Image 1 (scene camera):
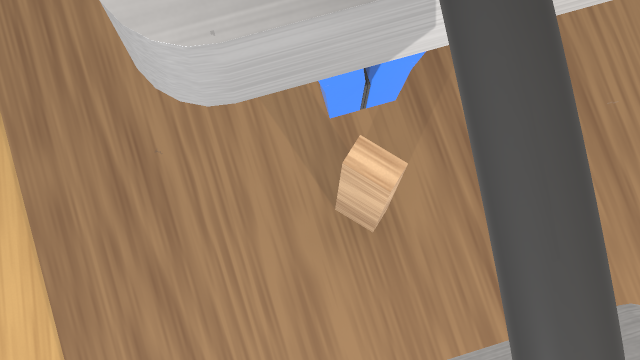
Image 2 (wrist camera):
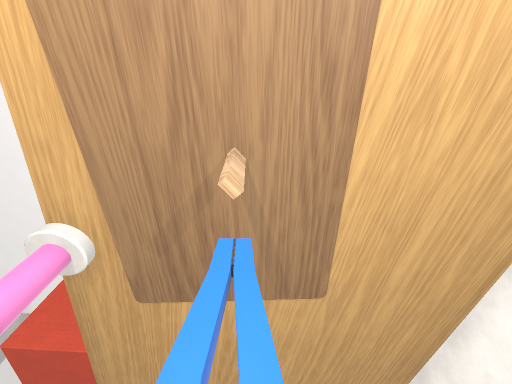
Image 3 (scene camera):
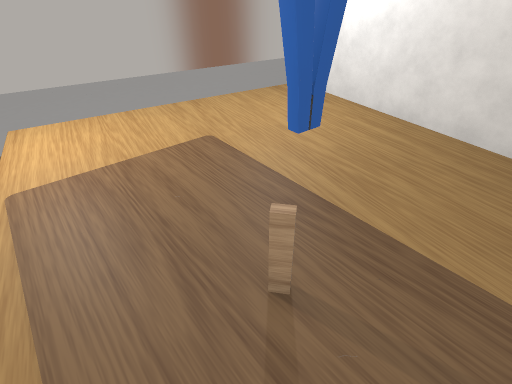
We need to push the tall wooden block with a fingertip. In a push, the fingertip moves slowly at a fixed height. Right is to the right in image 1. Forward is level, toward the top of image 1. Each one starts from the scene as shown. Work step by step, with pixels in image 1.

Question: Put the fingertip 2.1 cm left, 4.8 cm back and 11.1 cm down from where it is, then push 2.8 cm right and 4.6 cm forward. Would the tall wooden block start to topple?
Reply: Center of mass: [367, 189]
Path: [294, 283] to [361, 175]
The push is 6.1 cm up, and the edge of the base is 0.7 cm past the center of mass.
Tipping takes table friction over about 0.1, and most tables have more.
Answer: Yes

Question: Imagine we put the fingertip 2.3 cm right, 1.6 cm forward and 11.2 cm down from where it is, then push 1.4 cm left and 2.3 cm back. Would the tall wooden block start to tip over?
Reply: Center of mass: [367, 189]
Path: [398, 136] to [366, 187]
The push is 6.1 cm up, and the edge of the base is 0.7 cm past the center of mass.
Tipping takes table friction over about 0.1, and most tables have more.
Answer: Yes.

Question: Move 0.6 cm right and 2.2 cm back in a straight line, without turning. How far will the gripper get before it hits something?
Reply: Path of the gripper's tip: [358, 93] to [378, 164]
Height above the table: 17.2 cm to 17.2 cm
Nothing is in the way.
Answer: All the way
